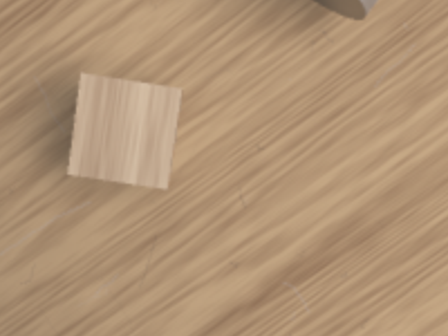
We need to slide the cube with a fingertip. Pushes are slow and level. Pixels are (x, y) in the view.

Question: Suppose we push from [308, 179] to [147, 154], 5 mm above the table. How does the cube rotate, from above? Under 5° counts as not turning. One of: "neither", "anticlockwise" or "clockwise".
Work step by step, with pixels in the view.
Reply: In the view, it goes mostly left.
The center of mass is at [127, 132].
The push's line passes below the center of mass.
Pushing left, below the center of mass, turns it clockwise.
Answer: clockwise
